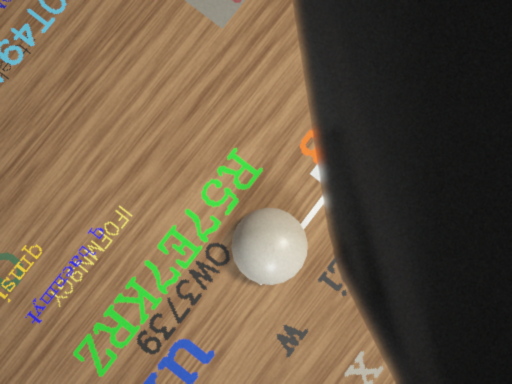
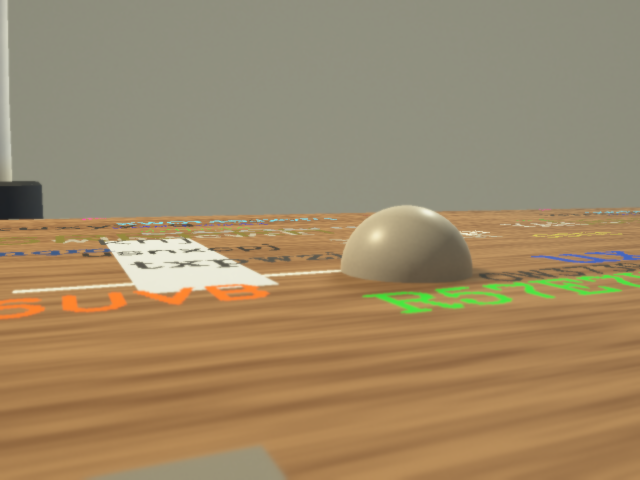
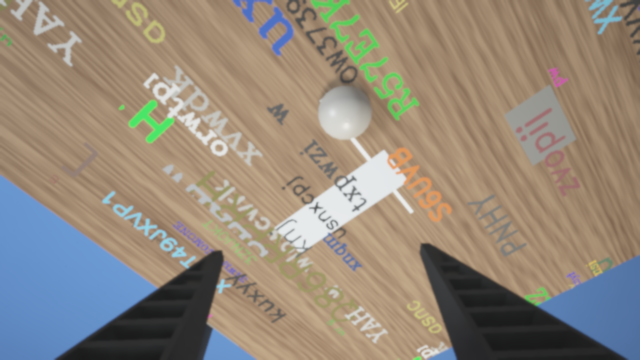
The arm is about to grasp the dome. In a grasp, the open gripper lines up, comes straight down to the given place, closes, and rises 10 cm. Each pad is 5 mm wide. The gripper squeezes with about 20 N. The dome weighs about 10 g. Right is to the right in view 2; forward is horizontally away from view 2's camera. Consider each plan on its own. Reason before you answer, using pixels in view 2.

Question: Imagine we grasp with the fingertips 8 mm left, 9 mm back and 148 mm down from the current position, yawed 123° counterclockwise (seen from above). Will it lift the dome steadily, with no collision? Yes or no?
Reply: Open fingertips: [274, 243] and [464, 237]
Their height above the table: 8 mm
Way in: clear.
The fingers overlap it by 8 mm from their tips.
They meet a corner or a slope.
That's too steep for friction to hold.
Answer: No

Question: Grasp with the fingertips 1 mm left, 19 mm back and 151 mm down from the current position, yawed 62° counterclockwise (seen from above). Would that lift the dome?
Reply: Open fingertips: [319, 244] and [507, 266]
Their height above the table: 5 mm
Way in: clear.
The fingers overlap it by 15 mm from their tips.
Width at the pads: 38 mm
Once gripped, the pads press on it about 15° from head-on.
Weight: about 10 g
Center of mass: [406, 246], 1 mm horizontally from the middle of where it's gripped
The pads can hold that.
Answer: Yes
